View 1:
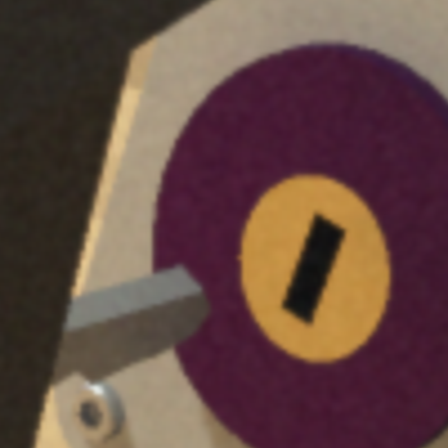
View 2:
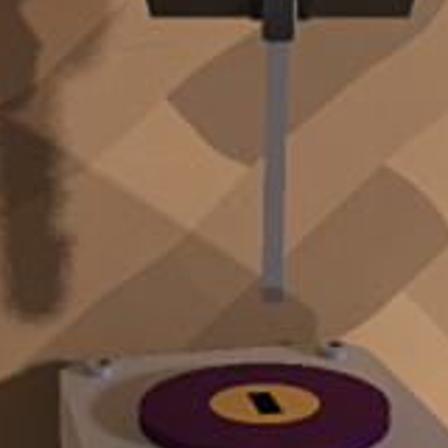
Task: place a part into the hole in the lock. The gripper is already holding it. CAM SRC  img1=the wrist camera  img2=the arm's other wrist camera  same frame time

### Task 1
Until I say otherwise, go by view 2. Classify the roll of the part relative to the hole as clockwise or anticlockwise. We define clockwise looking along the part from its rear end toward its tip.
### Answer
clockwise
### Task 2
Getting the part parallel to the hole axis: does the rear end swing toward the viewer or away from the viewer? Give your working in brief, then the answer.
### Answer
If it were straight, the part would be seen about 74° from end-on
It's seen about 70° from end-on
Its rear end leans 74 - 70 = 4° toward the viewer, so its tip points away from the viewer
So: away
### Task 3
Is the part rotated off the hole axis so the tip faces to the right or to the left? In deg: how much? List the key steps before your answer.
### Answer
Tip at (271, 301)
30 mm back along its center line: (277, 56)
If it were straight, that would be at (273, 54)
The difference has a component of 4.0 px to the right
At about 8.55 px/mm, that's 4.0 / 8.55 = 0.5 mm
Its rear end leans asin(0.5 / 30) = 1° that way, so its tip points to the left
So: left, 1 degree
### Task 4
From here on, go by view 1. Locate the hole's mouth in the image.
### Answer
(313, 269)
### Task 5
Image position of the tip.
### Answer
(192, 309)
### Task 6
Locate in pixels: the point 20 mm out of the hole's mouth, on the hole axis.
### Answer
(136, 337)
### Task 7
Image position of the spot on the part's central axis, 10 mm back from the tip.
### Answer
(102, 337)
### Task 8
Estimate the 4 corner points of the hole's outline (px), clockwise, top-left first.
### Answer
(316, 210), (347, 230), (310, 327), (280, 307)
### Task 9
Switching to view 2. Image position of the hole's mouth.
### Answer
(264, 403)
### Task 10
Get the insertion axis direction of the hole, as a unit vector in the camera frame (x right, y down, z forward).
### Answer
[-0.01, 0.99, 0.17]
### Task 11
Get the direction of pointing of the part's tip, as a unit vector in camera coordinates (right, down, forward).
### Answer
[-0.02, 0.97, 0.23]
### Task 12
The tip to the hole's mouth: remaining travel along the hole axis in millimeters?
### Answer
12.8 mm
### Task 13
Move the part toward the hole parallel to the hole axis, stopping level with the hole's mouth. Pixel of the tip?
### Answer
(271, 401)
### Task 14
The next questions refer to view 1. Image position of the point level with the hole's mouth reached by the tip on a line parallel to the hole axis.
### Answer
(303, 267)
